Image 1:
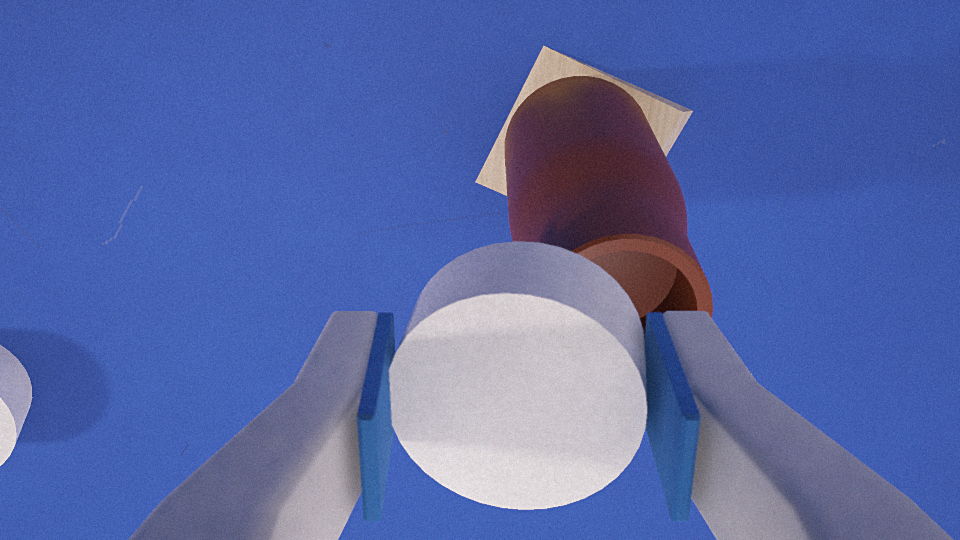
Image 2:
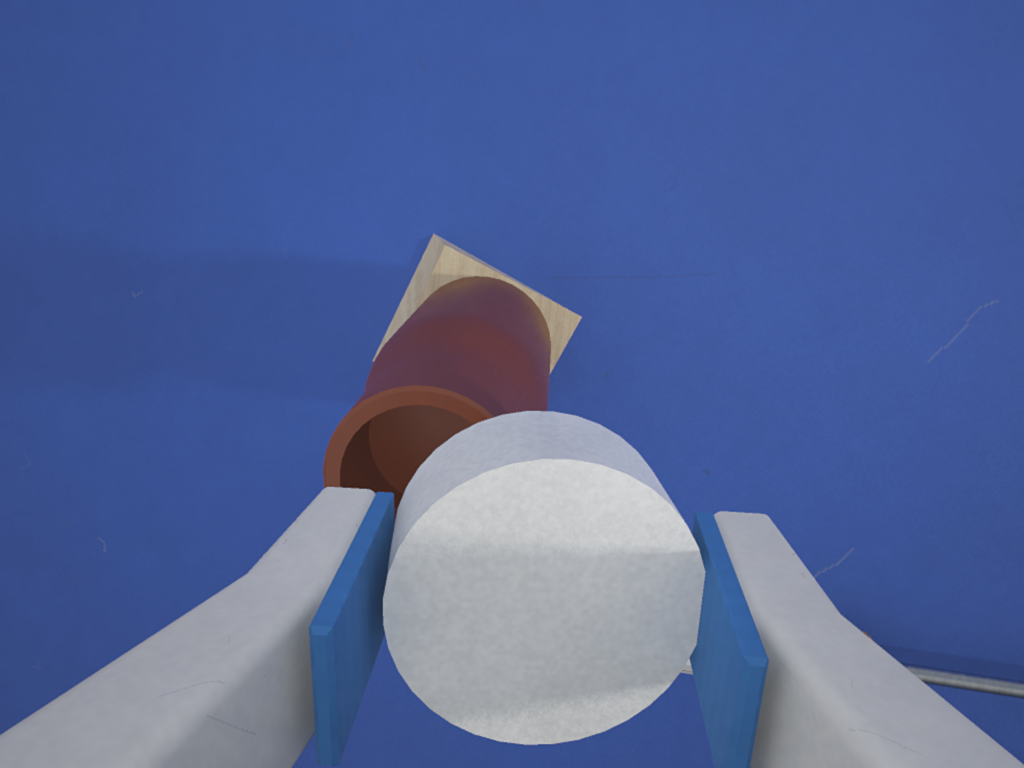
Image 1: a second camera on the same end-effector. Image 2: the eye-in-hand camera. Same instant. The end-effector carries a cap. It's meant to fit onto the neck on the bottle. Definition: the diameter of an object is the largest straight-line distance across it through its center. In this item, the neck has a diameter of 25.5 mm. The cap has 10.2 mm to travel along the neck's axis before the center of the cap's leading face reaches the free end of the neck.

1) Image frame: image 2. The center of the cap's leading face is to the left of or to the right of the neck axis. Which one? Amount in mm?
right, 14.3 mm
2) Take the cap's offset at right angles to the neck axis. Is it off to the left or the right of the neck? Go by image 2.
right
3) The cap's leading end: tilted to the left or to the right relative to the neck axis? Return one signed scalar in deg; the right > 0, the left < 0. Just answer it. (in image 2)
-7.7
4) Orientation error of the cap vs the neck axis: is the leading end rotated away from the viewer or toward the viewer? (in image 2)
away
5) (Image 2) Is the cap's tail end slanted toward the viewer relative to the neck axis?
yes
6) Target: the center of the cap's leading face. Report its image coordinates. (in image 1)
(525, 346)
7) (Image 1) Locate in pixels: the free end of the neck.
(623, 317)
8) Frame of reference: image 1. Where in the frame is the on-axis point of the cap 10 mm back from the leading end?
(517, 390)
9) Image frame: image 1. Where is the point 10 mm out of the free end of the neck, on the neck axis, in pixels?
(633, 355)
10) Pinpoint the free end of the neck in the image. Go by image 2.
(422, 484)
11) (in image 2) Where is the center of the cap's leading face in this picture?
(532, 540)
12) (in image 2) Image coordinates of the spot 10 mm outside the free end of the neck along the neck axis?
(406, 520)
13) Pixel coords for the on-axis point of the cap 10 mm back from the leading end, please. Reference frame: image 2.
(542, 589)
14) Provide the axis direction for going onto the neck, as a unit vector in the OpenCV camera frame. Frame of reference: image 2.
[0.06, -0.29, 0.96]
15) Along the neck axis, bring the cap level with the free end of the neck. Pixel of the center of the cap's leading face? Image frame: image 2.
(535, 501)
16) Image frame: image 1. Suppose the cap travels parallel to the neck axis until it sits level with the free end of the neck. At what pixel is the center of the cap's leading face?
(522, 308)
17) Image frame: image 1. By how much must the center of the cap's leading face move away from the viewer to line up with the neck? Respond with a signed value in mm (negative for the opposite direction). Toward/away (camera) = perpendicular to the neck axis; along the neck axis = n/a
4.2
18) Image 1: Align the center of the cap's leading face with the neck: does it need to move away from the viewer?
yes
